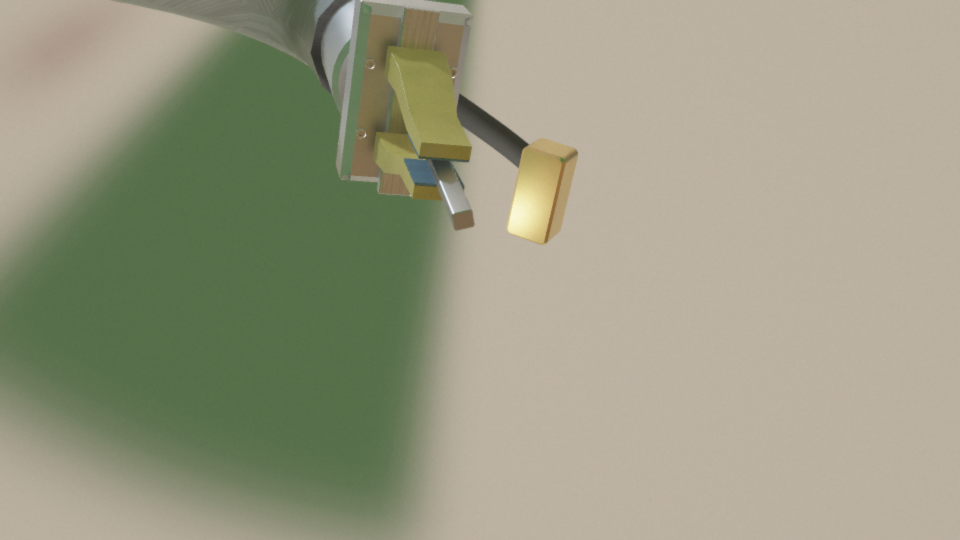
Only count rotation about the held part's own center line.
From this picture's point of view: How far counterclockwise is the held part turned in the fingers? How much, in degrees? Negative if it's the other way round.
19
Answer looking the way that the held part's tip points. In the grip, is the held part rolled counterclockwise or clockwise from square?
clockwise
